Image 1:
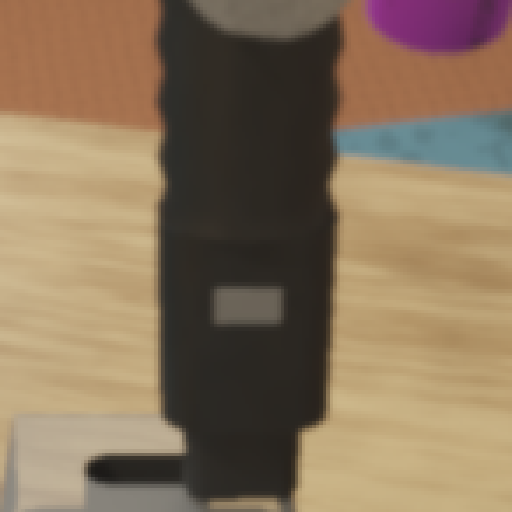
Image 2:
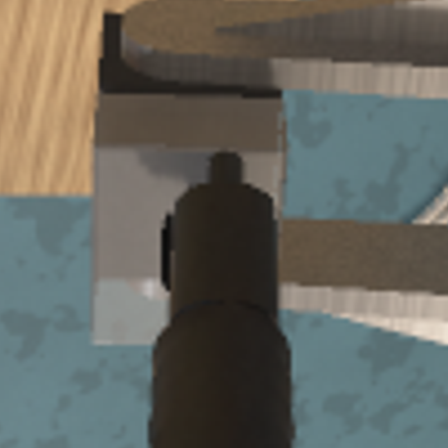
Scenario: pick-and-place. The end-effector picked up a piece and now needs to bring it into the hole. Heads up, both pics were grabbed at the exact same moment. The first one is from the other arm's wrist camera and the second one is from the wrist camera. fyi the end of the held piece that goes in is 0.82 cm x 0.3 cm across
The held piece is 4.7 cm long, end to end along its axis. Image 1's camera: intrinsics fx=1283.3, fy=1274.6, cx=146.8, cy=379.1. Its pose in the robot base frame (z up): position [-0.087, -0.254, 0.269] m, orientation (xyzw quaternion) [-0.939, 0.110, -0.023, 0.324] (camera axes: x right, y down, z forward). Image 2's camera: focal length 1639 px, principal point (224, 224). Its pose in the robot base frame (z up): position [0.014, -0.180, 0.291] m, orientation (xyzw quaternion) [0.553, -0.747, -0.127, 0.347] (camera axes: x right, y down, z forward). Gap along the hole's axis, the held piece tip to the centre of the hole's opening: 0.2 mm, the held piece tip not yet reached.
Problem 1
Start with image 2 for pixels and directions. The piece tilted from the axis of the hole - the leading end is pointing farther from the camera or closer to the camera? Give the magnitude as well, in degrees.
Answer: Closer, 1°

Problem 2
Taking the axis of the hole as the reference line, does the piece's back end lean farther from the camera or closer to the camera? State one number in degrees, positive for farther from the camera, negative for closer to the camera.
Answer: +1
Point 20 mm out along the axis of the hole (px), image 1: (147, 216)
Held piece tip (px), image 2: (223, 189)
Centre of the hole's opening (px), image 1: (147, 468)

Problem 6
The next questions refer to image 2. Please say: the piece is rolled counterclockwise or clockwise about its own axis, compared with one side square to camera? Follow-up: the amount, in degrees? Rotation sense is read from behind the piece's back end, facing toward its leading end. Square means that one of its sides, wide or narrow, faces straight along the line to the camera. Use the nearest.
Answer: Clockwise, 3°

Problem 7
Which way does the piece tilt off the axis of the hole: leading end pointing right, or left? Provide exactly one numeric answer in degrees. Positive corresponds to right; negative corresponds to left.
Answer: +1

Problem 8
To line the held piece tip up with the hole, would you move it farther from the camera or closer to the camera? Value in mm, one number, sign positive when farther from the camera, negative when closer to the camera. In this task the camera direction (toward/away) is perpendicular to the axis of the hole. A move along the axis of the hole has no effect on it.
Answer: +6

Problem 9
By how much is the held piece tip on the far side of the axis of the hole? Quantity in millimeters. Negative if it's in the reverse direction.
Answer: -6

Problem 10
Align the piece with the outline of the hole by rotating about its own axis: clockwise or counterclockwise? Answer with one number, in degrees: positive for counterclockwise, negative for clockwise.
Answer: +1
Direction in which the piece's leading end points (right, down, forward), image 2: [0.00, -0.60, 0.80]
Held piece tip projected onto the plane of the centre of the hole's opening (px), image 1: (241, 491)
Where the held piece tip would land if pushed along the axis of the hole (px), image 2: (223, 188)
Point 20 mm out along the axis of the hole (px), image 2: (186, 414)
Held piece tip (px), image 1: (241, 489)
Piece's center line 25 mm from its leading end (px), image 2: (221, 399)
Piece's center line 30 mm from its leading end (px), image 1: (248, 72)
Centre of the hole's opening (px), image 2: (186, 253)
